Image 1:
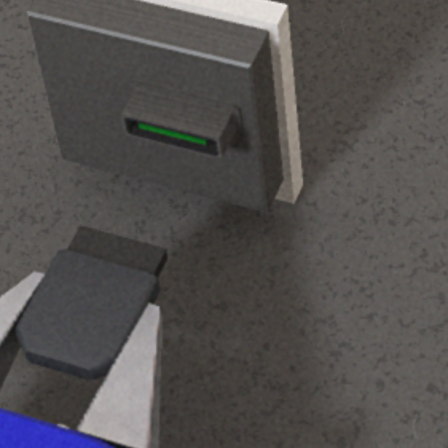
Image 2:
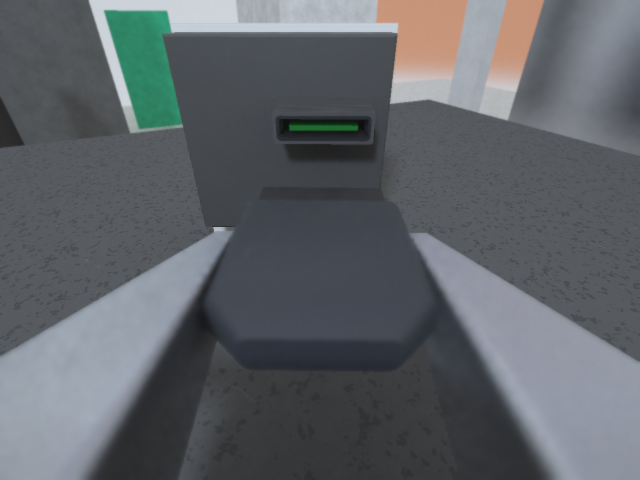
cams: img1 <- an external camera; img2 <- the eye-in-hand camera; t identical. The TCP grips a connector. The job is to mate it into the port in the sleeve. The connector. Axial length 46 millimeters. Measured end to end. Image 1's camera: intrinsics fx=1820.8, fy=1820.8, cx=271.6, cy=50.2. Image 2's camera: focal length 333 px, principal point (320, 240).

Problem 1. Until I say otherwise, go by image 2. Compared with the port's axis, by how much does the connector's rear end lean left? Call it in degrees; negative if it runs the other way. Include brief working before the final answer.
Tip at (321, 196)
30 mm back along its center line: (321, 276)
If it were straight, that would be at (319, 277)
The difference has a component of 1.2 px right
At about 6.03 px/mm, that's 1.2 / 6.03 = 0.2 mm
Its rear end leans asin(0.2 / 30) = 0° that way
Answer: 0
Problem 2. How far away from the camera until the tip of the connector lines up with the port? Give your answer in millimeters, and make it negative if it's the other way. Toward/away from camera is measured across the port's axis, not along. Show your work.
Image 2: tip at (321, 196), port at (323, 128)
Image 1: tip at (124, 241), port at (171, 136)
Let g be the gap along the axis, d the offset away from image 2's camera, and s the offset to the right in image 2
s ≈ 0.1 mm
In image 2 it looks 15.6 mm out along the axis: 0.26 g + 0.96 d = 15.6
In image 1 it looks 34.0 mm out along the axis: 0.83 g + 0.52 d - 0.21 s = 34.0
Solving: g = 37.1 mm, d = 6.2 mm
Answer: -6.2
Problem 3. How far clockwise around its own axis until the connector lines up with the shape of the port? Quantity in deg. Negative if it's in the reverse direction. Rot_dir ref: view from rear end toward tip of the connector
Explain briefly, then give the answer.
Across its tip, its midline runs from (264, 196) to (379, 197)
Matched to the port, that would run from (264, 196) to (379, 197)
So it's rolled about 0°
Answer: 0
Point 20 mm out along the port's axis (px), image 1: (145, 185)
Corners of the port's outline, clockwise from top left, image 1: (127, 119), (213, 141), (215, 153), (129, 132)
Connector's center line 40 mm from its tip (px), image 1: (67, 349)
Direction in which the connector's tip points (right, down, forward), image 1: [0.35, -0.70, 0.63]
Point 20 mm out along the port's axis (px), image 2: (322, 148)
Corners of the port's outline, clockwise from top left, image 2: (278, 119), (368, 119), (367, 138), (279, 137)
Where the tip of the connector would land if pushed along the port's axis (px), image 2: (323, 147)
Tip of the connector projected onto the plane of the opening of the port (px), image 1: (172, 149)
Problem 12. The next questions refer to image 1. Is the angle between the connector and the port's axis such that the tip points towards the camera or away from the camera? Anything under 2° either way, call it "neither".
neither
